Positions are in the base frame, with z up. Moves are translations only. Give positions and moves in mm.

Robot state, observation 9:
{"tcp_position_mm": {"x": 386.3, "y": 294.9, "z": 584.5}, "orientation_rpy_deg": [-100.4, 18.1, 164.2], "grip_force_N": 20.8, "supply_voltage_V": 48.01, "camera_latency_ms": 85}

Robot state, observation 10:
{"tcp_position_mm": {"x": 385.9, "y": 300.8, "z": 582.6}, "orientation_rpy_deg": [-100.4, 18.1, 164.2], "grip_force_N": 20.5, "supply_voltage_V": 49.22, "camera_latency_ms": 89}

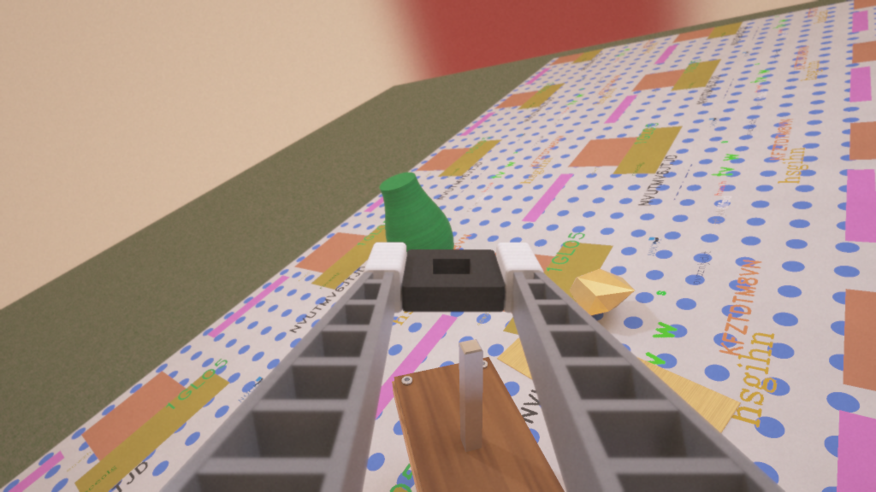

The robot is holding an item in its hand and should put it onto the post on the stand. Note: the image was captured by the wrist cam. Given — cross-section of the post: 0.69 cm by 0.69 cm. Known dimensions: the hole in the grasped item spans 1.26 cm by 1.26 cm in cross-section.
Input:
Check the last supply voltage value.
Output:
49.22 V
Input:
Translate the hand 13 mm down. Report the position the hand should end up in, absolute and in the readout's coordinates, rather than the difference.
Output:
{"x": 385.9, "y": 300.8, "z": 569.6}
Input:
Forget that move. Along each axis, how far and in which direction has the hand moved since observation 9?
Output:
{"x": -0.4, "y": 5.9, "z": -1.9}
